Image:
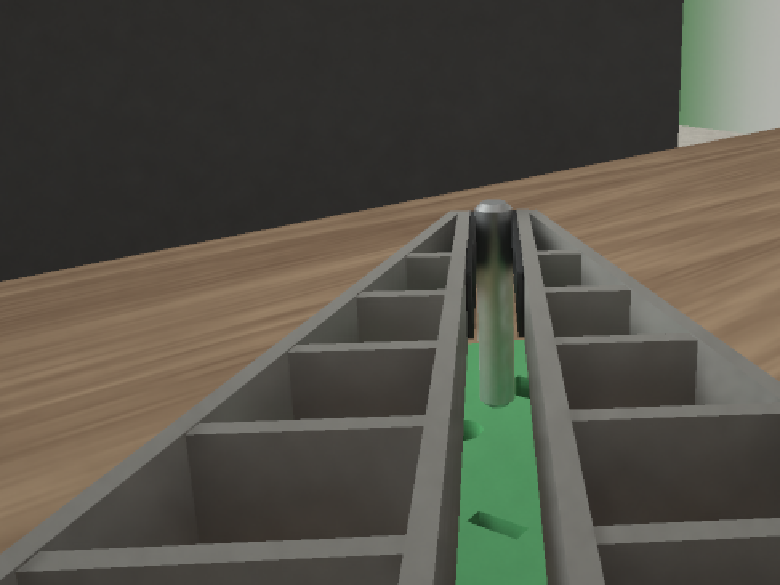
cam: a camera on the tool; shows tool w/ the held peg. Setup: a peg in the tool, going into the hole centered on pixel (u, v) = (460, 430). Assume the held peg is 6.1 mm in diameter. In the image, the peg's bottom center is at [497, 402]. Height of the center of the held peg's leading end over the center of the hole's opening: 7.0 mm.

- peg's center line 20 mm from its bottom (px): [495, 294]
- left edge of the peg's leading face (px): [486, 403]
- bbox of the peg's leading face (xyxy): [486, 398, 509, 408]
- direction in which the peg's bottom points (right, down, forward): [0.00, 0.96, 0.28]
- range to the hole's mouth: 16.8 cm
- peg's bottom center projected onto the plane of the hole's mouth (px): [498, 439]
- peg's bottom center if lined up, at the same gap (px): [458, 394]

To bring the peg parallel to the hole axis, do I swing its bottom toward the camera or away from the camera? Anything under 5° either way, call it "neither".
neither

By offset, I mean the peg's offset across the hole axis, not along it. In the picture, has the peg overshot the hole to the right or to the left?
It has overshot to the right.

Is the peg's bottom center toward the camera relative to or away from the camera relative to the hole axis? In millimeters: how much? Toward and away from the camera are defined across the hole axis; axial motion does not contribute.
toward, 4 mm

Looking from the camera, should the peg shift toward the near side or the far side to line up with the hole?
Far side
